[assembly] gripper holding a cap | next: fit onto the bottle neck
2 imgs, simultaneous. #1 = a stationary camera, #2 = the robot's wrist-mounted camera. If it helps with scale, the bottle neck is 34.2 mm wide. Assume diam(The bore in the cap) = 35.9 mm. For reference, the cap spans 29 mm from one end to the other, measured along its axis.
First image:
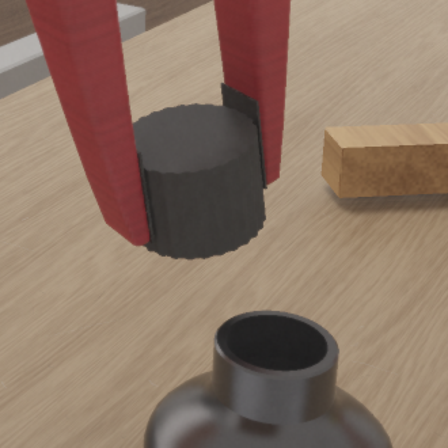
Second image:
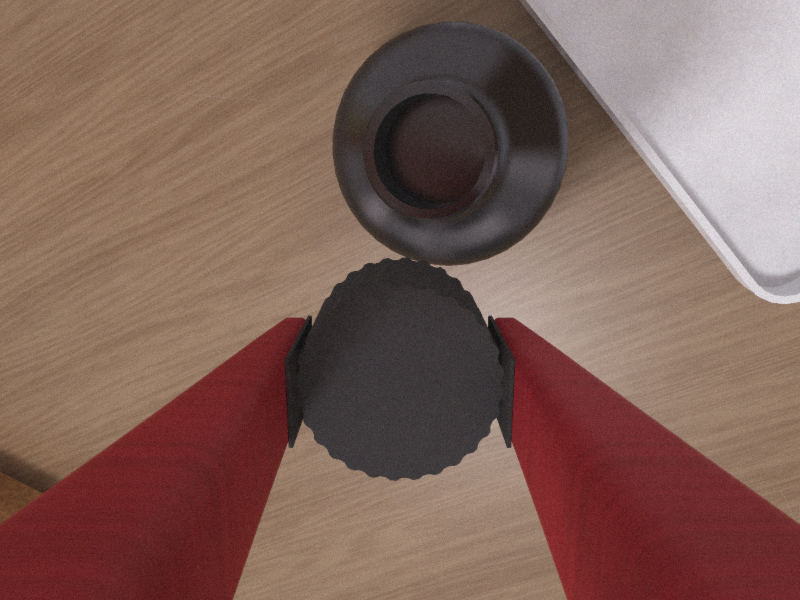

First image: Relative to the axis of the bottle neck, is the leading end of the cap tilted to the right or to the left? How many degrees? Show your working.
Leading end at [198, 219]
20 mm back along its center line: [190, 163]
If it were straight, that would be at [201, 159]
The difference has a component of 9.8 px to the left
At about 3.36 px/mm, that's 9.8 / 3.36 = 2.9 mm
Its tail end leans asin(2.9 / 20) = 8° that way, so its leading end points to the right
Final answer: Right, 8°
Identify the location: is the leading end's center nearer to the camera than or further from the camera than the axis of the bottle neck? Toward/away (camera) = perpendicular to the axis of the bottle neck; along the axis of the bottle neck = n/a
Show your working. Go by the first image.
Leading end at [198, 219], bottle neck at [276, 341]
Gap along the axis ≈ 17.0 mm
Pushed straight on, it lands at [195, 269]
Its miss has a component of 64.4 px further from the camera
Scale that way ≈ 1.76 px/mm
Offset = 64.4 / 1.76 = 36.6 mm
Final answer: Further
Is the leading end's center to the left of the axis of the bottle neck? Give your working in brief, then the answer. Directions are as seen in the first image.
Leading end at [198, 219], bottle neck at [276, 341]
Gap along the axis ≈ 17.0 mm
Pushed straight on, it lands at [195, 269]
Its miss has a component of 84.6 px to the left
Scale that way ≈ 3.45 px/mm
Offset = 84.6 / 3.45 = 24.5 mm
Final answer: Yes
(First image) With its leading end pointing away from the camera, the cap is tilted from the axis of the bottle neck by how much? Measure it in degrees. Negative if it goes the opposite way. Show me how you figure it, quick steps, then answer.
Leading end at [198, 219]
20 mm back along its center line: [190, 163]
If it were straight, that would be at [201, 159]
The difference has a component of 3.6 px nearer to the camera
At about 1.34 px/mm, that's 3.6 / 1.34 = 2.7 mm
Its tail end leans asin(2.7 / 20) = 8° that way, so its leading end points further from the camera
Final answer: 8
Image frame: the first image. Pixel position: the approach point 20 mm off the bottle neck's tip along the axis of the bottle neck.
[281, 277]
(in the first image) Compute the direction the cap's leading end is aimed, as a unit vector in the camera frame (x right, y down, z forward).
[0.15, 0.90, 0.40]
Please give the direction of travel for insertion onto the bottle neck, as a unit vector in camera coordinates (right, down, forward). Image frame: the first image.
[-0.02, 0.95, 0.30]
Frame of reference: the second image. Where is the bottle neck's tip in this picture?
[428, 152]
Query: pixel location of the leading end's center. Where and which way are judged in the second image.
[399, 341]
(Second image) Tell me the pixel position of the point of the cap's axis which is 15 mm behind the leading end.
[399, 362]
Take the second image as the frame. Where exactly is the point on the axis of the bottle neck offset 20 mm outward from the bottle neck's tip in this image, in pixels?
[414, 155]
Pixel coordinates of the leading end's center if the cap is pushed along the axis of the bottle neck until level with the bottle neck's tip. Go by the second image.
[412, 321]
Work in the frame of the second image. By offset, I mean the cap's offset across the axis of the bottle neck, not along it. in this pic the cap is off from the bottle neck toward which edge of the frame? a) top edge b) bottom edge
b
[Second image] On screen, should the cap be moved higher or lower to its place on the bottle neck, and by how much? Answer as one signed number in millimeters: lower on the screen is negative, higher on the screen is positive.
+43.9 mm
